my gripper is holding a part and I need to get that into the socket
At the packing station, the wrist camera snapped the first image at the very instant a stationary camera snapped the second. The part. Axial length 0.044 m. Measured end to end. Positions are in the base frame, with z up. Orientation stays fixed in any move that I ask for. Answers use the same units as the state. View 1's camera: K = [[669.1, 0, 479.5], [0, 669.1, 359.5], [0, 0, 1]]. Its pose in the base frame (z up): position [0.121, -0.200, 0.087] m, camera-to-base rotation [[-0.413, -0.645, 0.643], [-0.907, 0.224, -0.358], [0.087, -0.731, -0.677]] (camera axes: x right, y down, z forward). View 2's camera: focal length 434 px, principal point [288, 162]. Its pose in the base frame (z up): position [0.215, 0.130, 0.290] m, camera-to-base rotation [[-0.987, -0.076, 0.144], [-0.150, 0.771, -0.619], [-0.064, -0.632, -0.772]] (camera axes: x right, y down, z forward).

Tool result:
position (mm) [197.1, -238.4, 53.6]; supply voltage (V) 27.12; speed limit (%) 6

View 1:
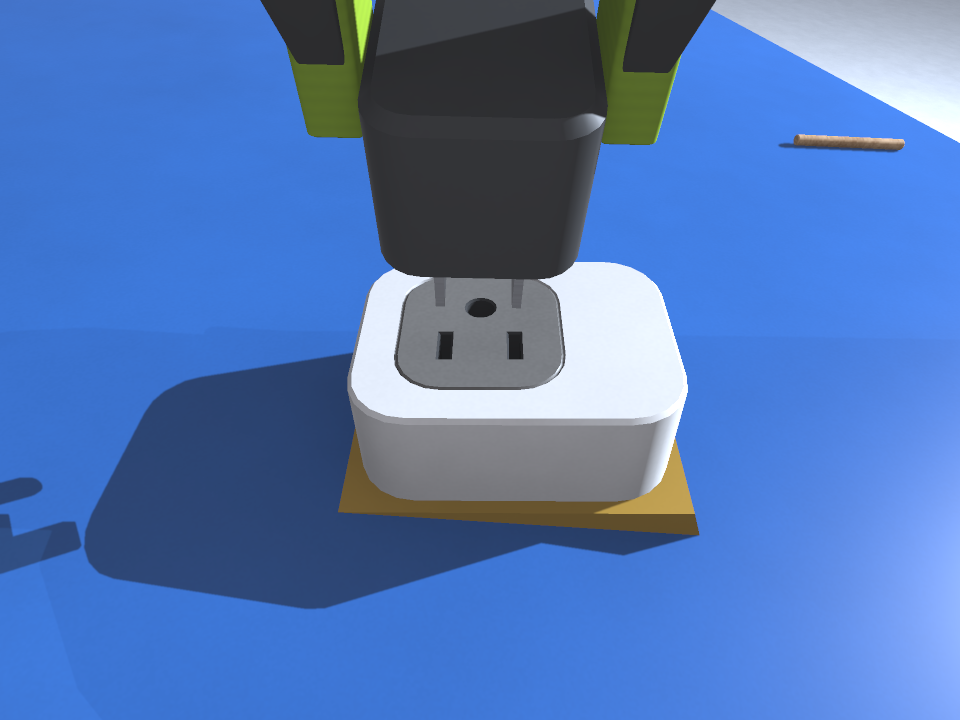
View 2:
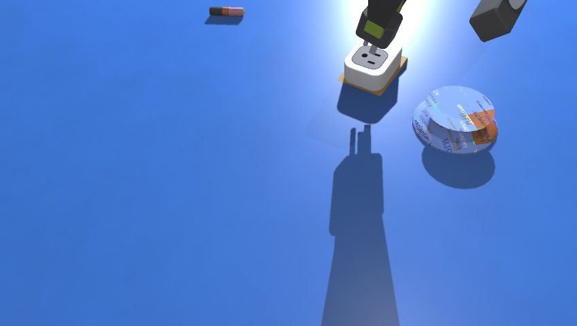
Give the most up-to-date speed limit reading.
6%
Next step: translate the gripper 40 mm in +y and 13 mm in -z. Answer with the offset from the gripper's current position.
[0.0, 40.0, -13.0]
